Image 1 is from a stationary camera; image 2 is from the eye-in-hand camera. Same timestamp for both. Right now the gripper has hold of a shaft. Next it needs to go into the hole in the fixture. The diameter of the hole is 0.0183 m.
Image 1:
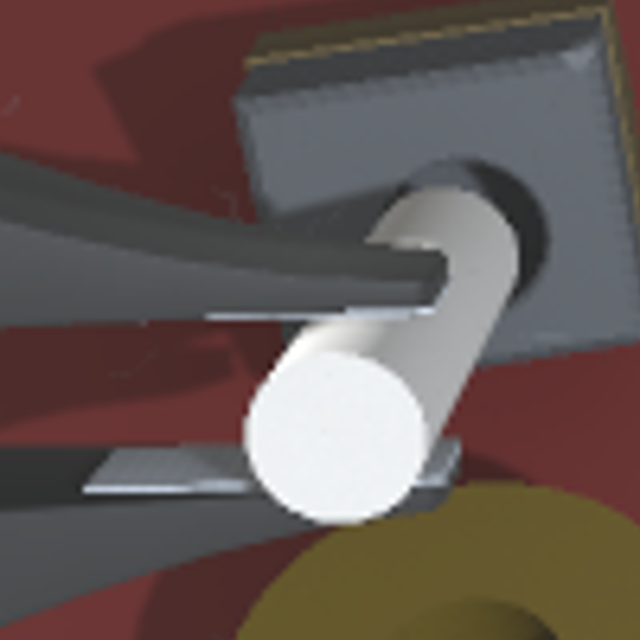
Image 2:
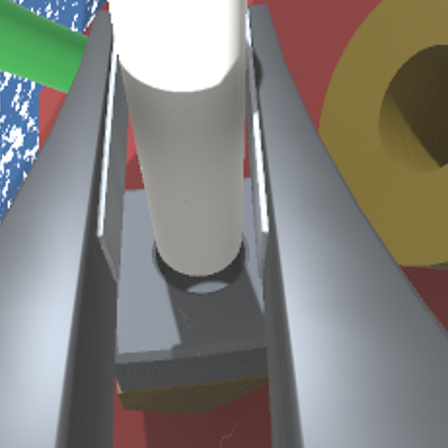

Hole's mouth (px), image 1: (464, 240)
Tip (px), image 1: (445, 258)
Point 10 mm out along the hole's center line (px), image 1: (459, 263)
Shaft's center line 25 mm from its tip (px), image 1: (412, 312)
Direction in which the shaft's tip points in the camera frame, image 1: [-0.08, -0.25, 0.96]
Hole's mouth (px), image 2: (200, 252)
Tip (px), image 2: (198, 238)
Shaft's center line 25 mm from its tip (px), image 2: (193, 176)
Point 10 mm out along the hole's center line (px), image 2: (201, 229)
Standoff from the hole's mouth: 9 mm
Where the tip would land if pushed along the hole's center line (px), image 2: (198, 259)
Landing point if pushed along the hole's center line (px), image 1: (450, 237)
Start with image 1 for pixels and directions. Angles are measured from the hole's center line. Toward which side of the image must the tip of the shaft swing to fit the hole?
Left
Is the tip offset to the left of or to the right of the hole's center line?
Left
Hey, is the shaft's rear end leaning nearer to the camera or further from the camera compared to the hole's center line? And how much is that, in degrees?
Nearer, 1°
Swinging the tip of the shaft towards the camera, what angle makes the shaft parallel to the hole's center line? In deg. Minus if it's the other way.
1
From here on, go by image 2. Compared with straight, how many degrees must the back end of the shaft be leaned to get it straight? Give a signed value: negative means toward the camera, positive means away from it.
+4°
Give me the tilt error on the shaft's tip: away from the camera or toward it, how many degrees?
Away from the camera, 4°
